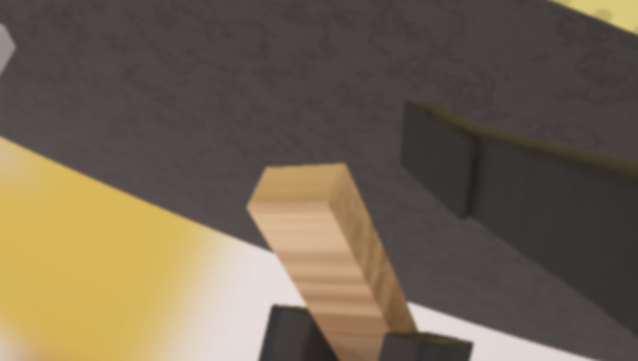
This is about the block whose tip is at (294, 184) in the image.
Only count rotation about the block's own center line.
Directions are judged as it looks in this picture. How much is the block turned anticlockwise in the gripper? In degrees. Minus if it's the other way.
11
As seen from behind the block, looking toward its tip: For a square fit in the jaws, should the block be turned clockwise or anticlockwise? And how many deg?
Anticlockwise, 11 deg
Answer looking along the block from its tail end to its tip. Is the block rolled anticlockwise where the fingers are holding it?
No
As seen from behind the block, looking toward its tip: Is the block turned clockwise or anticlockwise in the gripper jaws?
Clockwise
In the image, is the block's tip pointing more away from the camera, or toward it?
Toward
